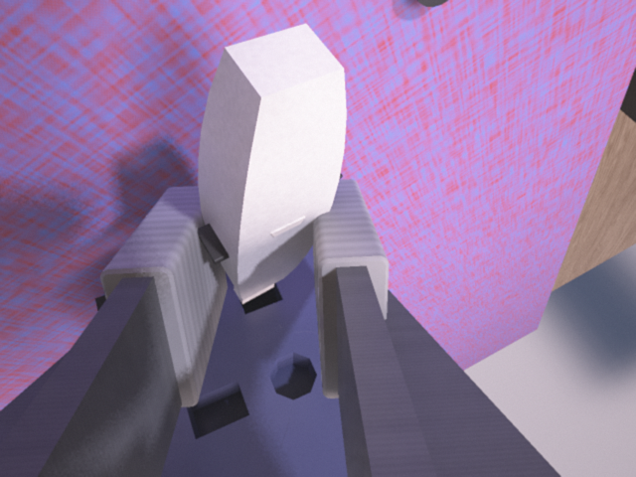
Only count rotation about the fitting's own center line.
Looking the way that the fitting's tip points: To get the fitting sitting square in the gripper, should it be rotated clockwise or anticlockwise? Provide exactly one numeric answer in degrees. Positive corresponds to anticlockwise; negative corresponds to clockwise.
-30
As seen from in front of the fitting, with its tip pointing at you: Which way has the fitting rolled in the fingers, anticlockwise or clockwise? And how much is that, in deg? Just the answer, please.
Clockwise, 30°
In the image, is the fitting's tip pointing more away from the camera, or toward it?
Away
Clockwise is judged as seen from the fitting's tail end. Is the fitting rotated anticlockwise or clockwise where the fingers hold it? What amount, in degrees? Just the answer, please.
Anticlockwise, 30°
